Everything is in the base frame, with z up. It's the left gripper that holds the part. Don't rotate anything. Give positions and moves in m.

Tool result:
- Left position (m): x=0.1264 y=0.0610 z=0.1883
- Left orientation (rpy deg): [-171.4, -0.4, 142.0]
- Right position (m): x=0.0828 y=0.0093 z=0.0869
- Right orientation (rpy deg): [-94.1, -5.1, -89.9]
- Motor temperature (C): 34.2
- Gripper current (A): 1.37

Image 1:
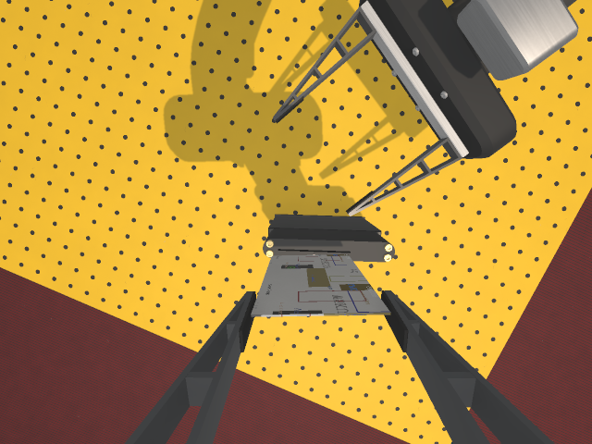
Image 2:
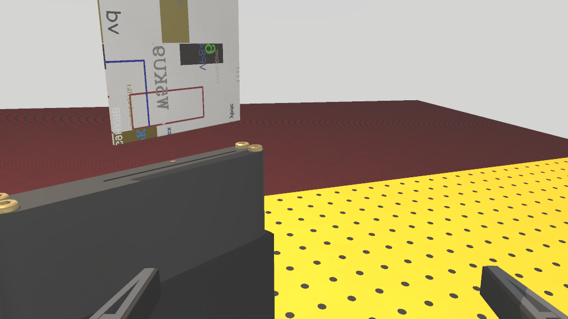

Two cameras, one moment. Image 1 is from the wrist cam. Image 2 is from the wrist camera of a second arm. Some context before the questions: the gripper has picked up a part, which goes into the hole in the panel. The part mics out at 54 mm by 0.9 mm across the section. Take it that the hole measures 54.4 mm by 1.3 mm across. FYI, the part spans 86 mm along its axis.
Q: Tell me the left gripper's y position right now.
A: 0.0610
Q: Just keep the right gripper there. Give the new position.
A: x=0.0828 y=0.0093 z=0.0869
